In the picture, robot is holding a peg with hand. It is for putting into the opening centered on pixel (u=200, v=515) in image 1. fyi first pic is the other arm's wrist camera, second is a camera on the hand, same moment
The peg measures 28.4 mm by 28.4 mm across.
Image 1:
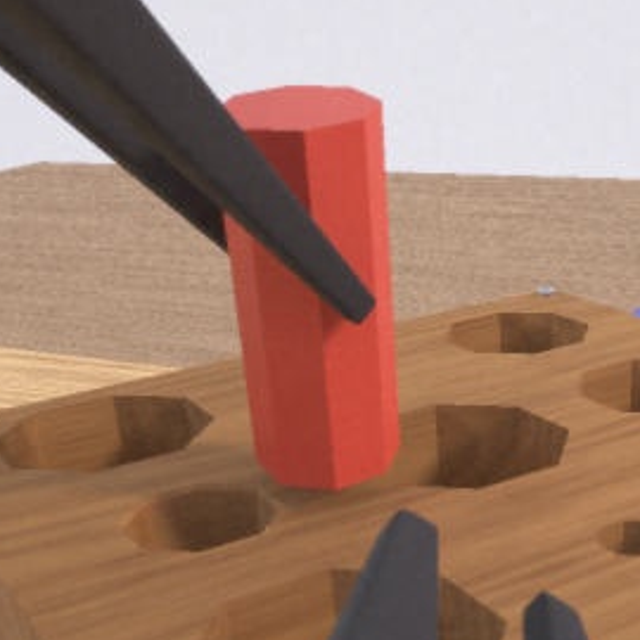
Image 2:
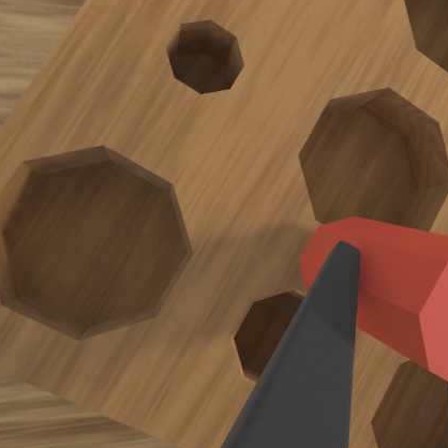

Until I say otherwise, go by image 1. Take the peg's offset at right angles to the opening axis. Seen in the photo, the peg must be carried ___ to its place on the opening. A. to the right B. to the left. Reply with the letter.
B
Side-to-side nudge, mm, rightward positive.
-28.0 mm
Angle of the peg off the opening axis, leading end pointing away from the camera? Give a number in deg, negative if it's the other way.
9
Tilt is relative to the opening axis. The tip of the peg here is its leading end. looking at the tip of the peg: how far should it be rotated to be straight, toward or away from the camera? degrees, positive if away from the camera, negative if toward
-9°
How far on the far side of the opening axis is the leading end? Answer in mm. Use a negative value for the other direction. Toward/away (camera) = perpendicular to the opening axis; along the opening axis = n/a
8.1
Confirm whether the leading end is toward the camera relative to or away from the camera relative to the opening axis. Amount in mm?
8.1 mm away
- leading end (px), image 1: (328, 451)
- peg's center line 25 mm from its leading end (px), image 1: (318, 345)
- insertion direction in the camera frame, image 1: [0.05, 0.91, 0.42]
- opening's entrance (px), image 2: (286, 342)
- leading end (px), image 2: (346, 265)
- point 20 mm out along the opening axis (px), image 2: (301, 352)
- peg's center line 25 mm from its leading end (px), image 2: (381, 279)
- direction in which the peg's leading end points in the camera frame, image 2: [-0.44, -0.13, 0.89]
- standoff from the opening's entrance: 7.6 mm
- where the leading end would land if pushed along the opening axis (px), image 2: (339, 264)
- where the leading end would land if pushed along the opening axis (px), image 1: (331, 484)
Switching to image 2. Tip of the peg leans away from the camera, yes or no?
No
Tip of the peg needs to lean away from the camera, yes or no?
Yes
